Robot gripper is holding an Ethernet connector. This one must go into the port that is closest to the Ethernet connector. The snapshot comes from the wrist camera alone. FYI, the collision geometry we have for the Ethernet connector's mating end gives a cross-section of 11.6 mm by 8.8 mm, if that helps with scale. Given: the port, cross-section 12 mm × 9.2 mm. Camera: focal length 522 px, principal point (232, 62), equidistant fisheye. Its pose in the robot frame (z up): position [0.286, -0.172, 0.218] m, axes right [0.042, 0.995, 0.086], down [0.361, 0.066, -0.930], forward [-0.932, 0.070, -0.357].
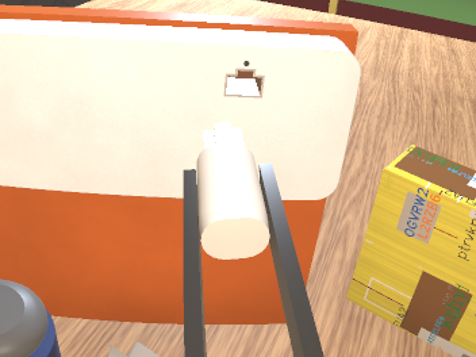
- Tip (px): (222, 138)
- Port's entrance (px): (244, 85)
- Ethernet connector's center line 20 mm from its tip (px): (226, 171)
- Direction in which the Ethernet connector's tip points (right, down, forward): [-0.08, -0.34, 0.94]
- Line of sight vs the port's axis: 25 degrees
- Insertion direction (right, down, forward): [-0.08, -0.36, 0.93]
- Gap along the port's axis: 24.3 mm
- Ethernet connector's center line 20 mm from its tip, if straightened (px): (227, 173)
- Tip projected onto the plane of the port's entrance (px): (218, 104)
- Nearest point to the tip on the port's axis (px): (252, 118)

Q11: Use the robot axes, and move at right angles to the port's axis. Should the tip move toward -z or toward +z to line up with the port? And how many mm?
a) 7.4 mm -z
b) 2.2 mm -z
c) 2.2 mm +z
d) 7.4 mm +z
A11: d

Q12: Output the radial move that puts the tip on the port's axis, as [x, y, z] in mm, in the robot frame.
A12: [-0.3, 8.5, 7.4]

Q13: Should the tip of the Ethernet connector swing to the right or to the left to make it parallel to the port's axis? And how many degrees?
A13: 0 degrees

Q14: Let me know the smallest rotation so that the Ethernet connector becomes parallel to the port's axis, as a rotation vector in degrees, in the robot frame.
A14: [0, 2, 0]

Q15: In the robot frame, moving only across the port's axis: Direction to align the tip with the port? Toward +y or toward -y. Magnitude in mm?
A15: 8.5 mm +y

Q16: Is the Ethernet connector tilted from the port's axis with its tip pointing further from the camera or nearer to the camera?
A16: Further

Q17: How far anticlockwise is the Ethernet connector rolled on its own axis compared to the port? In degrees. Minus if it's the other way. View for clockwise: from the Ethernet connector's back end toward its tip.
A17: +7

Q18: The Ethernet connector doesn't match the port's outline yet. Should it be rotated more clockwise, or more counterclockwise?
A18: It should be rotated more clockwise.

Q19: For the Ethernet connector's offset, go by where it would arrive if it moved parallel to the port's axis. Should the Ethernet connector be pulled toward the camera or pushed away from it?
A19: pulled
